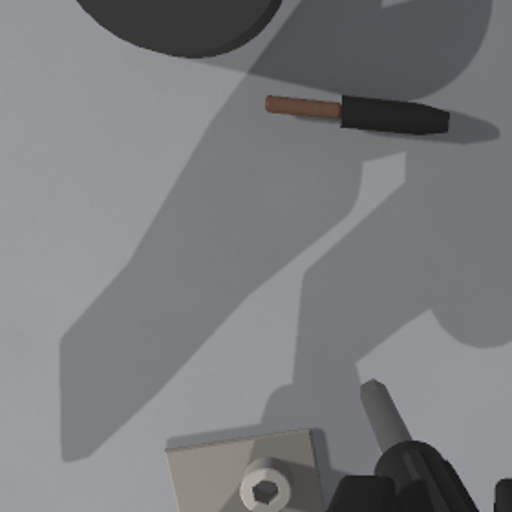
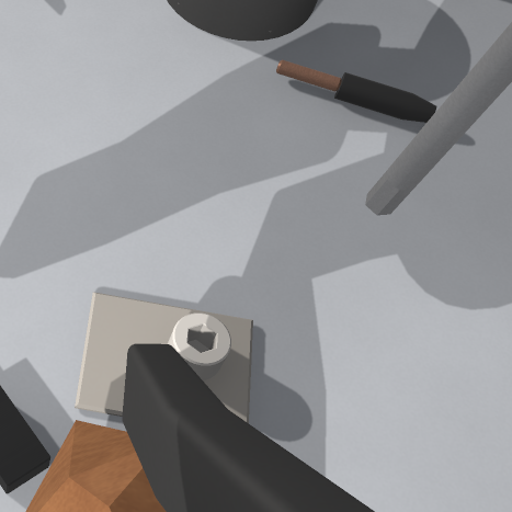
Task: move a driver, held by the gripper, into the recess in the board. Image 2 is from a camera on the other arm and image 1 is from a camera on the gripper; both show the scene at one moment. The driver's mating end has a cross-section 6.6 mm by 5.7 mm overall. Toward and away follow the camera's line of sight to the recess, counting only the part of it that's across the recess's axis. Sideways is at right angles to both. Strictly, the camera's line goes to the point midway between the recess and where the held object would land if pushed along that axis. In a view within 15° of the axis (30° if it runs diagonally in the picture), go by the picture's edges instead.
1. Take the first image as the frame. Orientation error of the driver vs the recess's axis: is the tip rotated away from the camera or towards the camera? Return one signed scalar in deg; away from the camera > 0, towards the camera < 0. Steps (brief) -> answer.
Tip at (372, 391)
50 mm back along its center line: (404, 462)
If it were straight, that would be at (379, 466)
The difference has a component of 5.9 px towards the camera
At about 5.04 px/mm, that's 5.9 / 5.04 = 1.2 mm
Its rear end leans asin(1.2 / 50) = 1° that way, so its tip points away from the camera
Answer: 1

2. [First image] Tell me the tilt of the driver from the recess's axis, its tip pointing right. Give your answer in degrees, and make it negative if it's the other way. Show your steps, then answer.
Tip at (372, 391)
50 mm back along its center line: (404, 462)
If it were straight, that would be at (379, 466)
The difference has a component of 25.1 px right
At about 5.36 px/mm, that's 25.1 / 5.36 = 4.7 mm
Its rear end leans asin(4.7 / 50) = 5° that way, so its tip points left
Answer: -5

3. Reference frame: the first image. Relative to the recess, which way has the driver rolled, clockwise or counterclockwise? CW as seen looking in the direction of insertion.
Clockwise

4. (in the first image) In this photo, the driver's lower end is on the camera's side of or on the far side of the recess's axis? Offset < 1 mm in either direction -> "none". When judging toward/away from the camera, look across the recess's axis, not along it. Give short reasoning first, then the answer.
The first image: tip at (372, 391), recess at (266, 492)
The second image: tip at (377, 205), recess at (202, 338)
Let g be the gap along the axis, d the offset away from the first image's camera, and s the offset to the right in the first image
s ≈ 23.6 mm
In the first image it looks -27.5 mm out along the axis: 0.38 g + 0.92 d - 0.11 s = -27.5
In the second image it looks 42.6 mm out along the axis: 0.5 g - 0.86 d + 0.07 s = 42.6
Solving: g = 20.7 mm, d = -35.6 mm
Answer: Camera's side
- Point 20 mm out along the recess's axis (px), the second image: (224, 293)
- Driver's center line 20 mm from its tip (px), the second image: (428, 147)
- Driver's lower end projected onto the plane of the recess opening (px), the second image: (343, 255)
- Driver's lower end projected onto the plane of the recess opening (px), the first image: (370, 369)

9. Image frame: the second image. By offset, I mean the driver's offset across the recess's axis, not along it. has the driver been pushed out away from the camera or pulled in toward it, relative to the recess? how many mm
pushed out away from the camera, 39.2 mm
